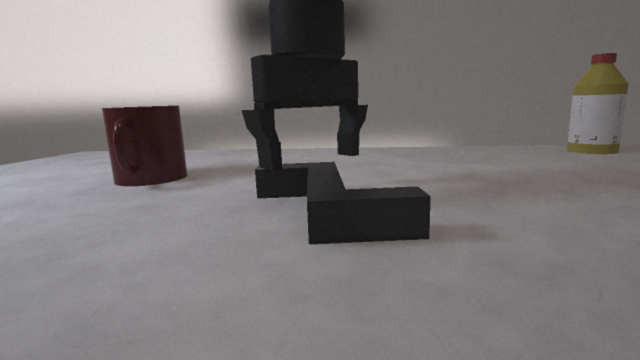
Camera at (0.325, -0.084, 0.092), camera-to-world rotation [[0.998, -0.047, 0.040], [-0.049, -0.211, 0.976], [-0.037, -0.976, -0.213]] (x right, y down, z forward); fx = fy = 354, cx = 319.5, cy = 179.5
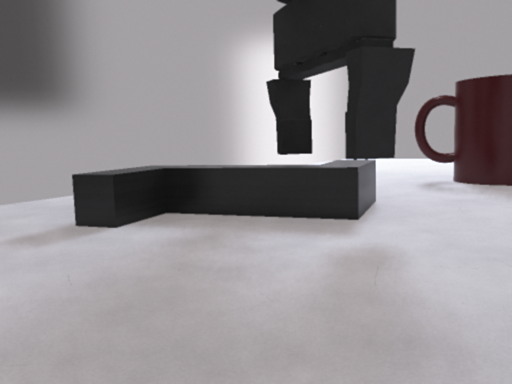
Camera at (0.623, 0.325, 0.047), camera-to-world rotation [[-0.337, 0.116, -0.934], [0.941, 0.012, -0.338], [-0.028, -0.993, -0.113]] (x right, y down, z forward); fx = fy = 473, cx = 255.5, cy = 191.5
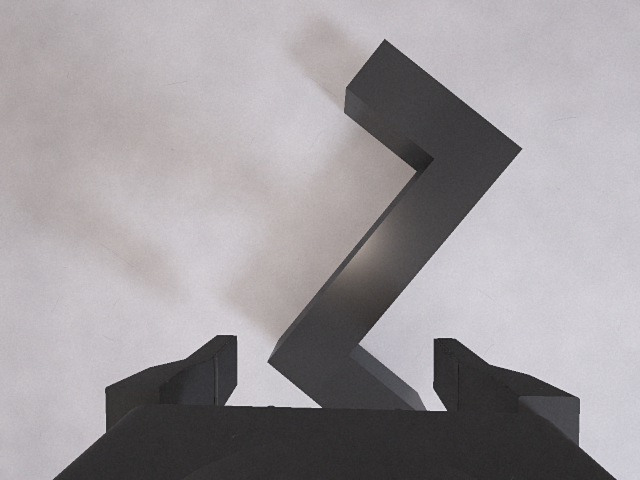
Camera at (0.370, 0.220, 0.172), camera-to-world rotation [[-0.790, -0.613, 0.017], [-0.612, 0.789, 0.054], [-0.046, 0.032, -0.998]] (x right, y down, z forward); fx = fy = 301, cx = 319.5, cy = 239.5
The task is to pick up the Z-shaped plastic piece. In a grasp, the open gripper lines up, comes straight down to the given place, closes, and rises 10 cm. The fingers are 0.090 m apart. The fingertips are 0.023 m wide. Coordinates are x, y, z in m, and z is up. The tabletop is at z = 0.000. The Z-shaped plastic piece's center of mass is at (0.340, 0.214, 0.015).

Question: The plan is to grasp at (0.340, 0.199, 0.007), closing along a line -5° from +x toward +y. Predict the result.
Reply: It's held firmly, and lifts cleanly.
